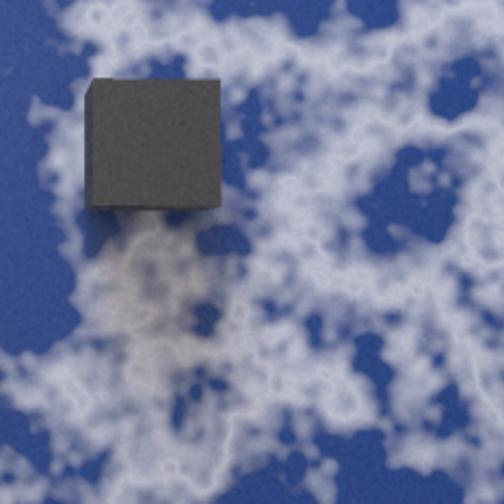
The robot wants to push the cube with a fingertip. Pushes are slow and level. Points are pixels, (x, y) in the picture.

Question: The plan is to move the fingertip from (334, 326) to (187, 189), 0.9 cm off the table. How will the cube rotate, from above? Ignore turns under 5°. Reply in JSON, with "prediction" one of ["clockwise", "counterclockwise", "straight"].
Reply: {"prediction": "straight"}
